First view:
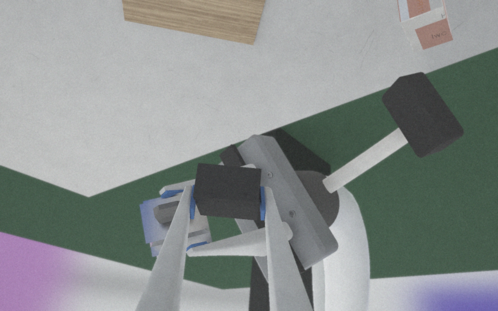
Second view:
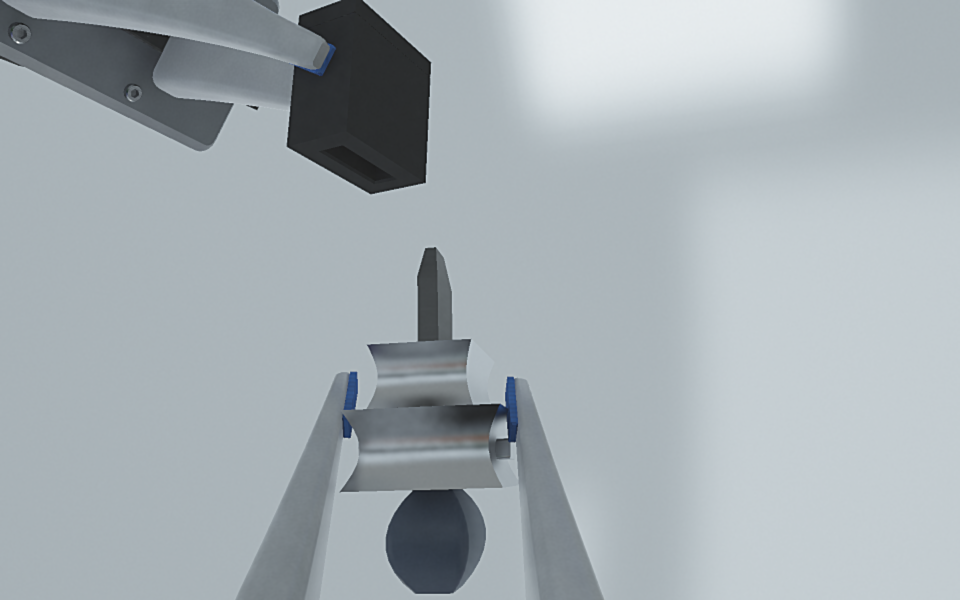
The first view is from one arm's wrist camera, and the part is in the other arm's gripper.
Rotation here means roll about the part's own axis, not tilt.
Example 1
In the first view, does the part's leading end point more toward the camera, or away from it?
Toward
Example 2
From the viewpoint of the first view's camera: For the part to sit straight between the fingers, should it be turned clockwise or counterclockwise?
Counterclockwise
